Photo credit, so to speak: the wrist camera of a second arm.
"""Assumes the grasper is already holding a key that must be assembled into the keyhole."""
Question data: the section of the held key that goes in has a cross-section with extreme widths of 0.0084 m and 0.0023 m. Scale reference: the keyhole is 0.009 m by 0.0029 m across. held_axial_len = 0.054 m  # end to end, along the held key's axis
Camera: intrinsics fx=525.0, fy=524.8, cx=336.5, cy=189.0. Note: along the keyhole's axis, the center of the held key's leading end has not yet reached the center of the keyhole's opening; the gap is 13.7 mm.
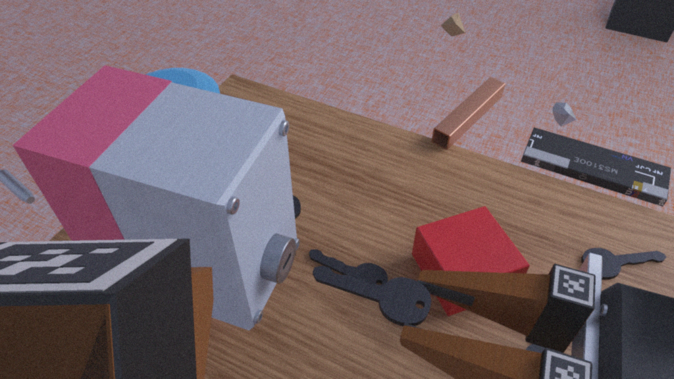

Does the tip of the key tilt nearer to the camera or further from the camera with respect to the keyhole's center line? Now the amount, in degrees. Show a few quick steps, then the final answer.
If it were straight, the key would be seen about 76° from end-on
It's seen about 79° from end-on
Its rear end leans 79 - 76 = 3° further from the camera, so its tip points nearer to the camera
Answer: nearer, 3°

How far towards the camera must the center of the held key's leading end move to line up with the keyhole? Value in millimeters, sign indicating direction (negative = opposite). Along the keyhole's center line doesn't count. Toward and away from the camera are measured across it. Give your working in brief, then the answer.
Tip at [313, 270], keyhole at [287, 261]
Gap along the axis ≈ 13.7 mm
Pushed straight in, it lands at [285, 262]
Its miss has a component of 0.7 px nearer to the camera
Scale that way ≈ 0.62 px/mm
Offset = 0.7 / 0.62 = 1.1 mm
Answer: -1.1

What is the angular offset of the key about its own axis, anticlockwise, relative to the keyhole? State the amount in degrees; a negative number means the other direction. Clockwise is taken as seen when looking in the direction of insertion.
0

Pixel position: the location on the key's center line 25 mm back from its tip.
[366, 288]

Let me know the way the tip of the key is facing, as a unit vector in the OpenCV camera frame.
[-0.94, -0.28, 0.20]
